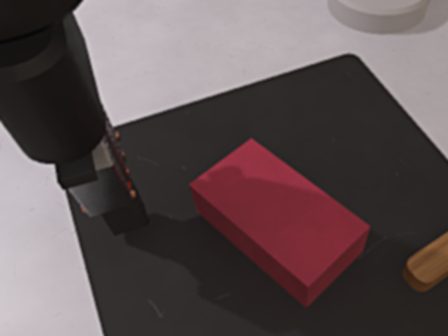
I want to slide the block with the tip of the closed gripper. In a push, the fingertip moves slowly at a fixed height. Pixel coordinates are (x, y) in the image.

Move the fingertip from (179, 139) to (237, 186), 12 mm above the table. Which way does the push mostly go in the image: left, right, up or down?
right

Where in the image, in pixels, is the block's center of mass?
(277, 218)

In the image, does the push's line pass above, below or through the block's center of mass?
Through it

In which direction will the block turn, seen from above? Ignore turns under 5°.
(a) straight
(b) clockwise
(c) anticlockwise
a
